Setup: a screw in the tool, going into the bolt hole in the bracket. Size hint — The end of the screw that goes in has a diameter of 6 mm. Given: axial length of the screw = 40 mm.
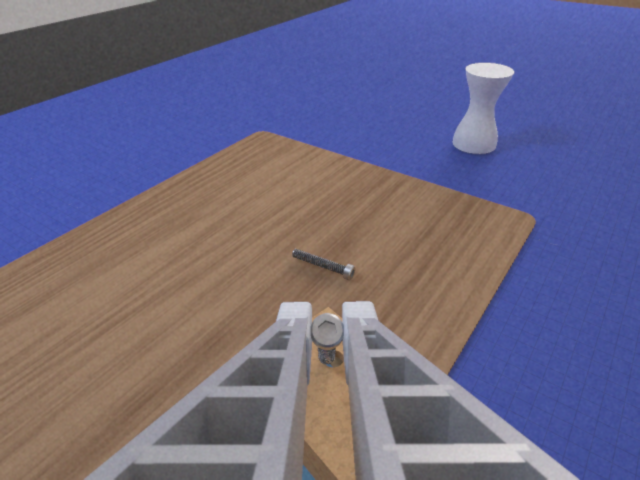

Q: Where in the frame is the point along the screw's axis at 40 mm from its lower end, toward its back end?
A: (327, 330)
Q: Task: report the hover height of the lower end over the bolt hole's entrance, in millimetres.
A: 1.4 mm
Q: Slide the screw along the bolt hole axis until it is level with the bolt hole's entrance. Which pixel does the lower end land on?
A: (326, 358)
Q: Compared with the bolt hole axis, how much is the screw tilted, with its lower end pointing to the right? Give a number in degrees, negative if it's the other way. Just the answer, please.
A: -1
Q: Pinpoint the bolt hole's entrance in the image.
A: (333, 358)
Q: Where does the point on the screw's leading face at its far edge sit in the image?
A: (326, 348)
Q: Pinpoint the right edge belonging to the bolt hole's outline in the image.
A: (344, 358)
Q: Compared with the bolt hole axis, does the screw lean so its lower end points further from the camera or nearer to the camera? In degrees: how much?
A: further, 28 degrees
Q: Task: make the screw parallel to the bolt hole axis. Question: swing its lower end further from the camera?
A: no
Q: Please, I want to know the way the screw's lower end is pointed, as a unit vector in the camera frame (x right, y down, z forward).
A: [0.01, 0.41, 0.91]
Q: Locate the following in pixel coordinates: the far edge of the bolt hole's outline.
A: (333, 349)
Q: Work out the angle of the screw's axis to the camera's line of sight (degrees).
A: 10 degrees
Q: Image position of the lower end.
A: (326, 356)
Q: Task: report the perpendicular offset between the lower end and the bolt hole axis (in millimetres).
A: 2.4 mm
